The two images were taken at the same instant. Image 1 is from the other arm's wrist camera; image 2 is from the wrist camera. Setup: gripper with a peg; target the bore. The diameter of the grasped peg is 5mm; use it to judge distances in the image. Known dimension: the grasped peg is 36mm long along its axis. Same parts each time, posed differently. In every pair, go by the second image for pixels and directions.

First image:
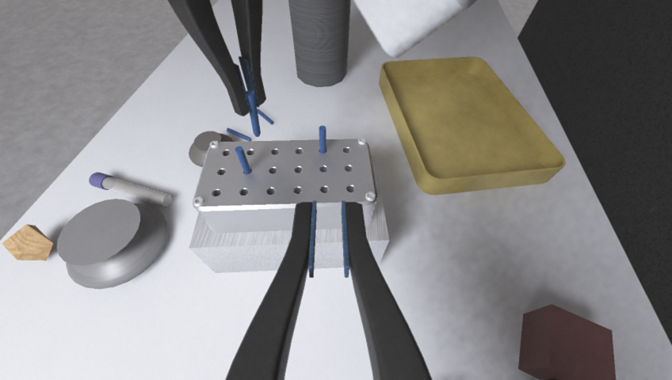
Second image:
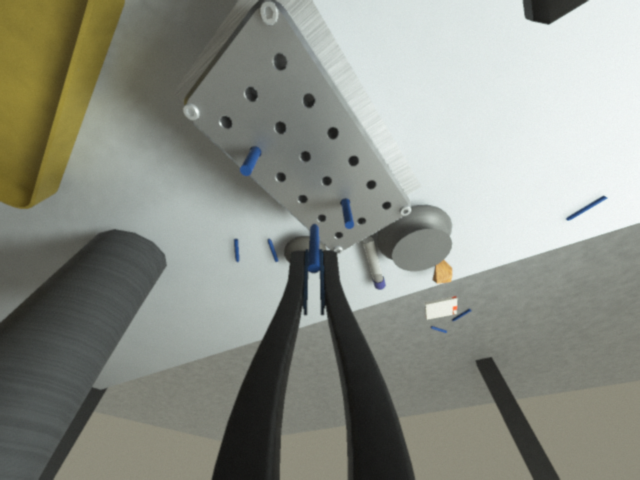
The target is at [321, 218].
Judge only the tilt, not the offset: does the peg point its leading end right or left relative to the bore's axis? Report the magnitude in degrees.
0°

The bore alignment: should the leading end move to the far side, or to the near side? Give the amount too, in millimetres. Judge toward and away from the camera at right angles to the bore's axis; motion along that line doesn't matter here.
far side, 8.1 mm

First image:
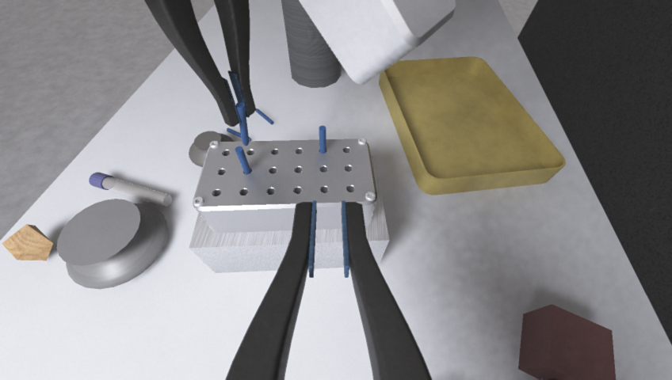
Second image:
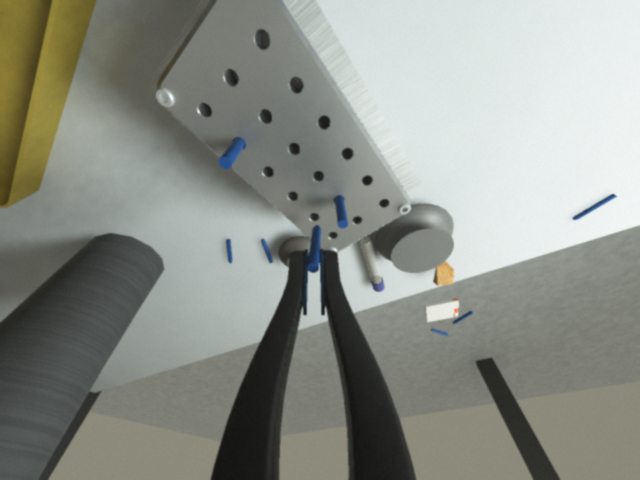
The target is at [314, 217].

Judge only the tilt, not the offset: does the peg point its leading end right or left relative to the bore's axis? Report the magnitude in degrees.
right, 3°

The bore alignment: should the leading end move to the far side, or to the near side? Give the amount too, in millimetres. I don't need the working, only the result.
far side, 0.2 mm

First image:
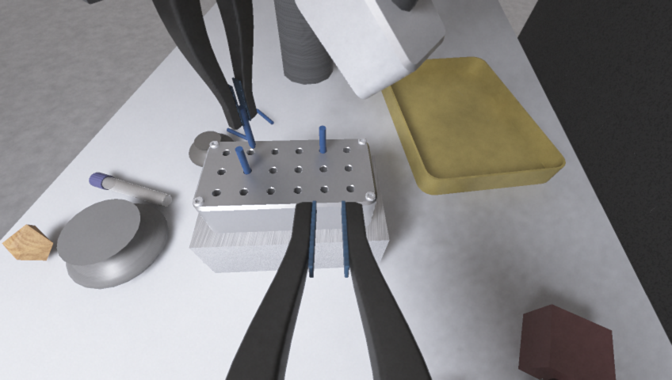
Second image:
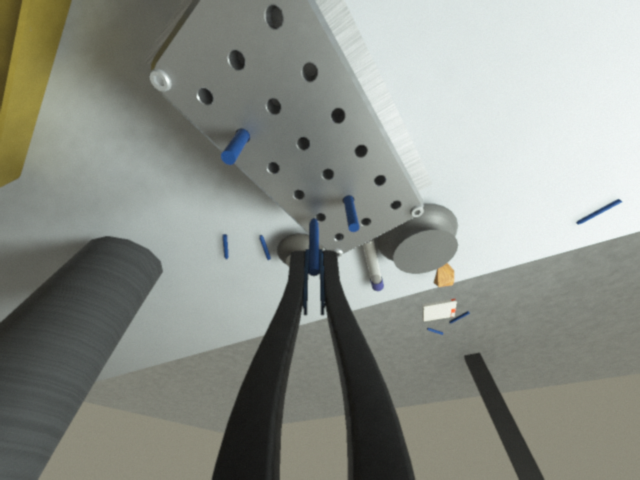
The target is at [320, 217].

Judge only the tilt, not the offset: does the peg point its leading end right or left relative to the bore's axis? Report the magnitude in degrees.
0°

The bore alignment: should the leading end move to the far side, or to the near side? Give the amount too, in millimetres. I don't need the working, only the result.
0.0 mm

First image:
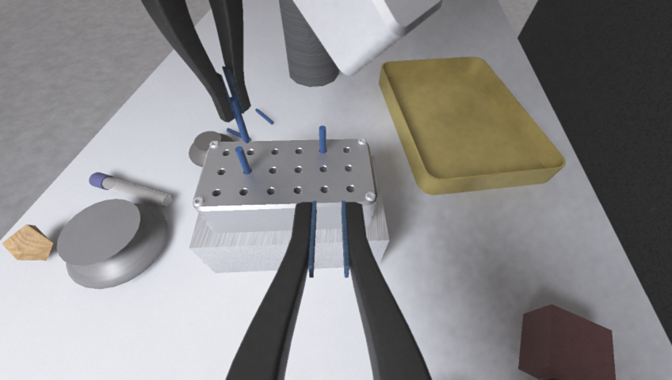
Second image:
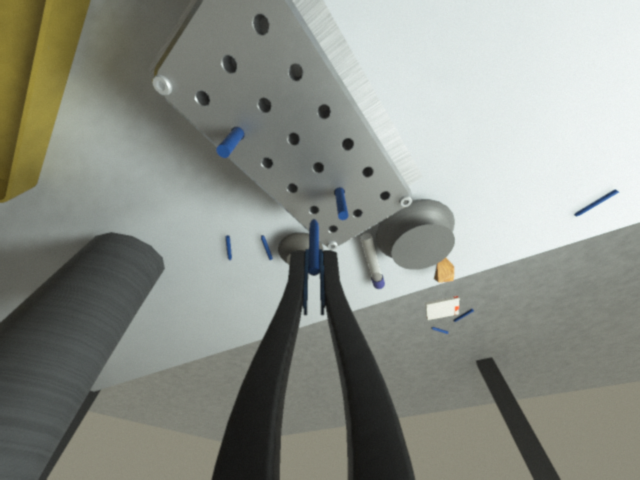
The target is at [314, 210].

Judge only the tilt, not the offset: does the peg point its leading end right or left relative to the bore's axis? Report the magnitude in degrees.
0°

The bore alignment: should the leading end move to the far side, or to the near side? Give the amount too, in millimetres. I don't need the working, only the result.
0.0 mm
